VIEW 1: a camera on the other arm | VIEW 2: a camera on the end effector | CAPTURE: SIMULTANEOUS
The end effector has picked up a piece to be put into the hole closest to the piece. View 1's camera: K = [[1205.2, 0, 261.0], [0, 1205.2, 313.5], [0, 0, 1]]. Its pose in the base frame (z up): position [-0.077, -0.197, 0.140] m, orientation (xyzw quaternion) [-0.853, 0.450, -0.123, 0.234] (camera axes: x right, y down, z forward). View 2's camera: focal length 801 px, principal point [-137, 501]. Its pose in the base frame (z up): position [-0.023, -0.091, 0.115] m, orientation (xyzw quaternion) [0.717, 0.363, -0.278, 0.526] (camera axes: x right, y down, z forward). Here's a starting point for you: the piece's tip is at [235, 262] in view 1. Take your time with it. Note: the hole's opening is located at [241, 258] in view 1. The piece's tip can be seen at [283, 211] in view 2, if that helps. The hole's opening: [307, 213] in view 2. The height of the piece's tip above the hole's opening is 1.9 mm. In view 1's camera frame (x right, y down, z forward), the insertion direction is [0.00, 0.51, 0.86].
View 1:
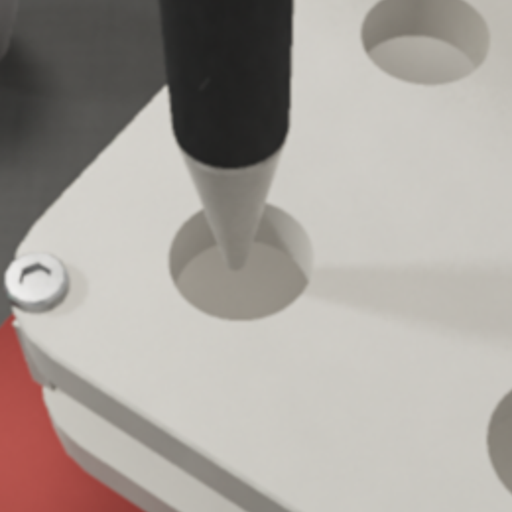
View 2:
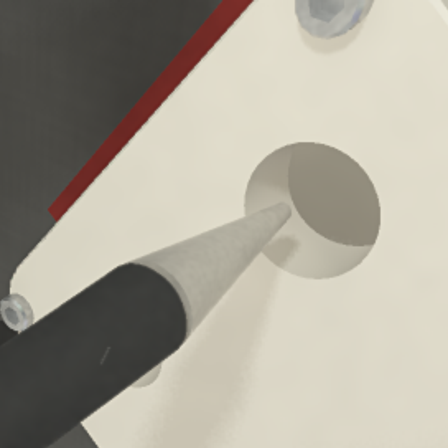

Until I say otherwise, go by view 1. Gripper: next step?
It's lined up and straight, so slide it straight in.

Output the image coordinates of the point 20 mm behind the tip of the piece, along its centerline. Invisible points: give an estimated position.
[231, 137]

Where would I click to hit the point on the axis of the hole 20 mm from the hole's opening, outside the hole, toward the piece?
[237, 135]

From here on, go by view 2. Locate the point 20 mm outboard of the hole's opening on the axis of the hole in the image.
[184, 303]

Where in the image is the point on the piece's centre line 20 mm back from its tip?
[157, 301]

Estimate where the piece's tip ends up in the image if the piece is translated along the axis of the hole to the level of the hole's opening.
[294, 203]

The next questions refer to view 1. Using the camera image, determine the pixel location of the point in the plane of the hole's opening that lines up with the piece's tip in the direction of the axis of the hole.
[236, 272]

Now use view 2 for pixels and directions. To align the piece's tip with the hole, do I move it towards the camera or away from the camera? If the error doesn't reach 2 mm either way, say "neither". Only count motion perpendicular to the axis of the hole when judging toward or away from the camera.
neither

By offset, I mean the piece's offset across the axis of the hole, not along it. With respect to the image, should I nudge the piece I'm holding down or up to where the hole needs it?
down

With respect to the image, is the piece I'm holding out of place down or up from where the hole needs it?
up
